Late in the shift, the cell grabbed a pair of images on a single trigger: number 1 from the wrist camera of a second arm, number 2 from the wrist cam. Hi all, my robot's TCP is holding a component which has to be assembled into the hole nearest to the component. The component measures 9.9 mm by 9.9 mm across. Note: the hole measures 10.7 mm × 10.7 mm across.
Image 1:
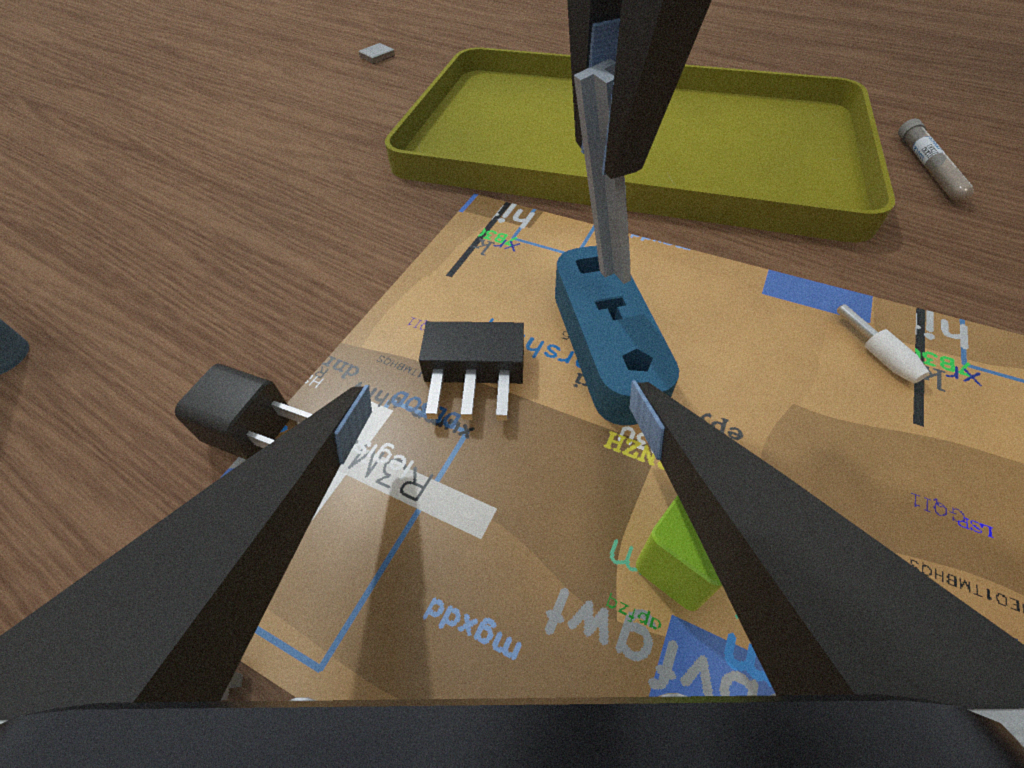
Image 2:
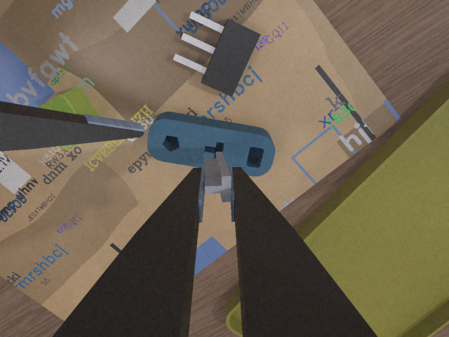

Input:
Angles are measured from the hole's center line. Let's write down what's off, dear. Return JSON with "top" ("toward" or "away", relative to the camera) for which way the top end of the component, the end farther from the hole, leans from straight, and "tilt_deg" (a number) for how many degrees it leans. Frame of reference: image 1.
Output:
{"top": "toward", "tilt_deg": 5}

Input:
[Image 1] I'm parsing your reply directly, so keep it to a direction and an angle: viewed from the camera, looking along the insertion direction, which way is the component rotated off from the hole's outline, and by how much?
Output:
counterclockwise 11°

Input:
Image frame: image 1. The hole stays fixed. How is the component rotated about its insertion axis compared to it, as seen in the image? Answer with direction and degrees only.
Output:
counterclockwise 11 degrees

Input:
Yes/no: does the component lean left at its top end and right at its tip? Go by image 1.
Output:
yes

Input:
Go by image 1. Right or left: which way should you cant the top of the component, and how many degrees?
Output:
Right, 11 degrees
